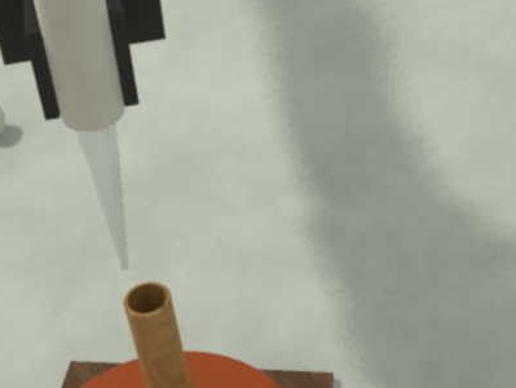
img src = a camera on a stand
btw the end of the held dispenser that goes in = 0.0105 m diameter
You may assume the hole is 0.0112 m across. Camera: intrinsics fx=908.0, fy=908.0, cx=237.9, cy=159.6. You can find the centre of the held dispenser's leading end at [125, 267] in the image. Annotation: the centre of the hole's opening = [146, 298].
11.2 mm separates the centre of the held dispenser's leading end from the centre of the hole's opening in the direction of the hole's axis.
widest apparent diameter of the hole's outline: 40 px
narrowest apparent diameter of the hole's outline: 28 px
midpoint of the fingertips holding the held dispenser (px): [84, 71]
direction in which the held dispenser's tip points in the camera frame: [0.07, 0.79, 0.61]
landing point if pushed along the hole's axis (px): [132, 295]
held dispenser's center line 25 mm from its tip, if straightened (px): [107, 199]
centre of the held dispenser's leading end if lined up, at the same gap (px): [140, 270]

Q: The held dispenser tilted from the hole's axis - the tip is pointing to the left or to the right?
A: left

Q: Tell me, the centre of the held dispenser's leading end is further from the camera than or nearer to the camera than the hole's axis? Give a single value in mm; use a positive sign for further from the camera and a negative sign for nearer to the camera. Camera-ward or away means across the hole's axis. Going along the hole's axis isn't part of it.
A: +2.8

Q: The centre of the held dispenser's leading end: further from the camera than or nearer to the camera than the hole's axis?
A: further

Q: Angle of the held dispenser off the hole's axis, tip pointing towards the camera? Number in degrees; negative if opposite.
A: +0.4
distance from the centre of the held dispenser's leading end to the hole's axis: 4.7 mm
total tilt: 2.3°
